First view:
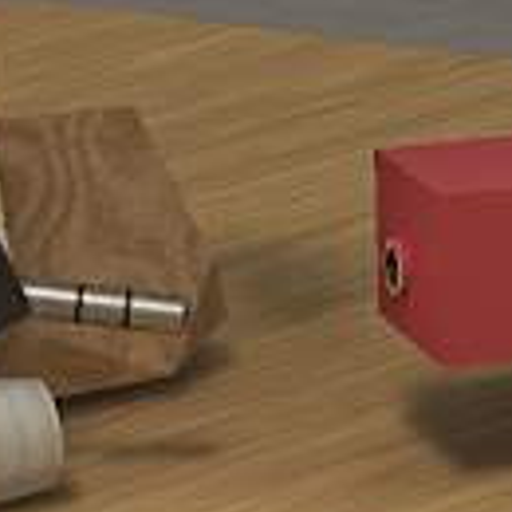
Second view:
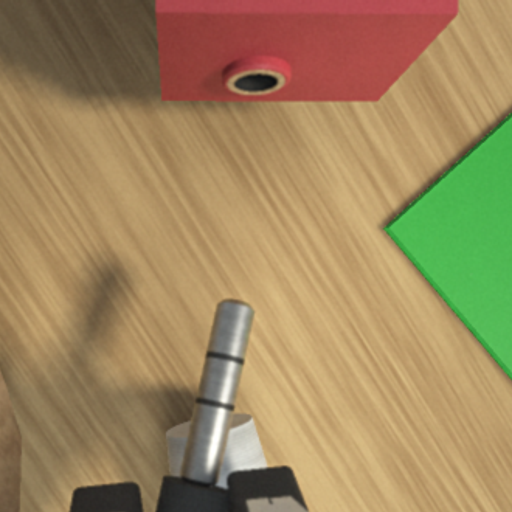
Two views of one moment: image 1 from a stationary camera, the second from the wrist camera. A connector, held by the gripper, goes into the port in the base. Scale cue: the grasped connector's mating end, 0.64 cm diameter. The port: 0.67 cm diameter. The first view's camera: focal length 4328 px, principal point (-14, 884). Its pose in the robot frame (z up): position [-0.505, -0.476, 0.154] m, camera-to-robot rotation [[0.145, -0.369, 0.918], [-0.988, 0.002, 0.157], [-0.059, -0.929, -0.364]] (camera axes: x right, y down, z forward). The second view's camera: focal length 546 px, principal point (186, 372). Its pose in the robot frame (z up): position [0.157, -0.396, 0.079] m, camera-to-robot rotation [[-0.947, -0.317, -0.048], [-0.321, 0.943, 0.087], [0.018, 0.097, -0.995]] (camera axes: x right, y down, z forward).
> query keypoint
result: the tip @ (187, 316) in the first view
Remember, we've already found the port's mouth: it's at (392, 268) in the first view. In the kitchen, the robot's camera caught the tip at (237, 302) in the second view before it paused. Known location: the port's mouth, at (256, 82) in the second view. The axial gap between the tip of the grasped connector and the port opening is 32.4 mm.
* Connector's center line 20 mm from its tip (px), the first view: (59, 301)
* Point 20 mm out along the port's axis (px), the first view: (267, 281)
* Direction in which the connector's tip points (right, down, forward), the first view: [0.99, 0.12, 0.00]
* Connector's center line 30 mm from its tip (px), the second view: (197, 484)
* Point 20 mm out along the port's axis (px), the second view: (254, 220)
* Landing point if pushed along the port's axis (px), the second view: (238, 95)
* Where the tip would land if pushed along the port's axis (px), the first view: (389, 295)

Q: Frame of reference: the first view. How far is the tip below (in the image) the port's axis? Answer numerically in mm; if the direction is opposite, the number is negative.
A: 4.1

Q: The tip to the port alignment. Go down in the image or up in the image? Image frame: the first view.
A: Up

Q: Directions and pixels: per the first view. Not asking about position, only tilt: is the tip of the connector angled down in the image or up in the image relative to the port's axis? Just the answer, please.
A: Down

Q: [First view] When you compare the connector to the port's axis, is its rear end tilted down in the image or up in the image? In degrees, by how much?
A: Up, 13 degrees

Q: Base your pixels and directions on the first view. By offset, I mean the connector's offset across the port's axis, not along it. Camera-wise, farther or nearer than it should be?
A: Farther

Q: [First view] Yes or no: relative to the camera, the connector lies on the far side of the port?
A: Yes

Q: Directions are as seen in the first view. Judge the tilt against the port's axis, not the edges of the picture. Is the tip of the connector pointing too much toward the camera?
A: Yes

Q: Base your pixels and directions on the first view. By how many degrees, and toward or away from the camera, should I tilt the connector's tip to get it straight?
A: 10 degrees, away from the camera.

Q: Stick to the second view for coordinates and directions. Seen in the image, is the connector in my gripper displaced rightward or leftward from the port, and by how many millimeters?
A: Leftward, 2.7 mm

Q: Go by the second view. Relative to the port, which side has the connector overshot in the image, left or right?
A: Left
